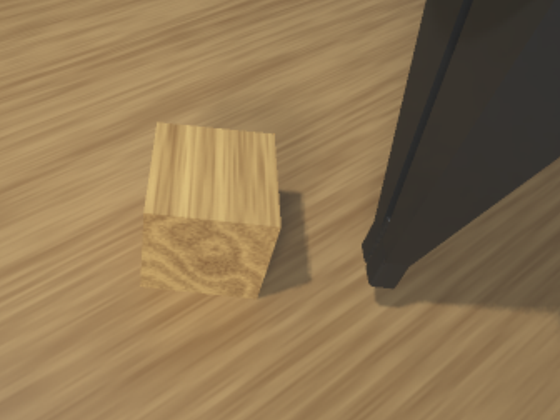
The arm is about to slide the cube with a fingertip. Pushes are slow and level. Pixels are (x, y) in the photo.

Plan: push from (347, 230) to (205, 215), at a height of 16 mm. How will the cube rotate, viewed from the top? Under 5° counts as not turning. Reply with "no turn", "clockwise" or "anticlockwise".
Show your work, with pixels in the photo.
In the photo, it goes mostly left.
The center of mass is at (207, 210). Projected to the push's height, it's at (206, 215).
The push's line passes through the center of mass.
Pushing left, through the center of mass, slides it with almost no turn.
Answer: no turn
